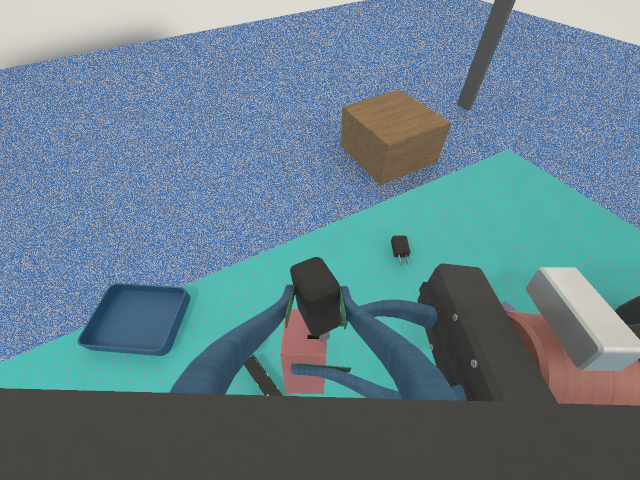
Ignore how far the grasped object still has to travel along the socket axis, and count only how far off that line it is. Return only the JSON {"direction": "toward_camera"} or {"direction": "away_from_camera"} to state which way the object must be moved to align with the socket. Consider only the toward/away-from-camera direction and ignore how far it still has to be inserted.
{"direction": "away_from_camera"}
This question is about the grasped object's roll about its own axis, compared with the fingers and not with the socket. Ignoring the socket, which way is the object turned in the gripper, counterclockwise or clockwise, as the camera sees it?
It's turned counterclockwise in the gripper.
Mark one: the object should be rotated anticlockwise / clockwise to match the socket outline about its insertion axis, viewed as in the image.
clockwise
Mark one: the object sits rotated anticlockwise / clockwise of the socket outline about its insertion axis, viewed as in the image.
anticlockwise
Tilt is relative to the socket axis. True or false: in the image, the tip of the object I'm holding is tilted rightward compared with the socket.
True
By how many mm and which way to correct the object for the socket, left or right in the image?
5.0 mm left
